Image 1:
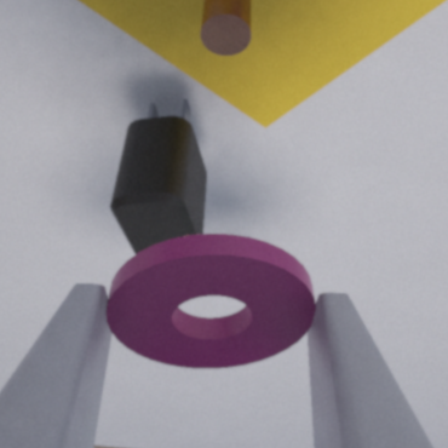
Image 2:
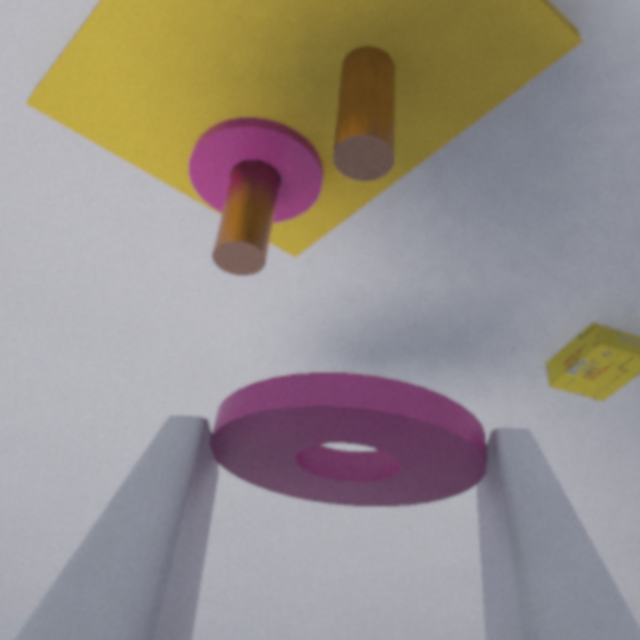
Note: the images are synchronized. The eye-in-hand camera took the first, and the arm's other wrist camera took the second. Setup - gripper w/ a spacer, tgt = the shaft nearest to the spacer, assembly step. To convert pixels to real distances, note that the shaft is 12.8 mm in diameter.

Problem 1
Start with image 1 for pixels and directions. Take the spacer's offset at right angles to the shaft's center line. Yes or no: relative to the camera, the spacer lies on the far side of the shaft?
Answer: Yes

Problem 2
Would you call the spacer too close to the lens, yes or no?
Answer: No

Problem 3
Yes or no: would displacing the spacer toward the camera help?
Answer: Yes

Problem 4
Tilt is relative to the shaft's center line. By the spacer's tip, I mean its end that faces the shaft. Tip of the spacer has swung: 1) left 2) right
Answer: 1

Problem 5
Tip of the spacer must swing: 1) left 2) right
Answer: 2

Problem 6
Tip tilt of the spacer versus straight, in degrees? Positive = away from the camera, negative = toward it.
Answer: +5.5°

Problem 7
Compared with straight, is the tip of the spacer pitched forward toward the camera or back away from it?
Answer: The tip is pitched back away from the camera.

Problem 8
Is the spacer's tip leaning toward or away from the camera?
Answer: It's leaning away from the camera.
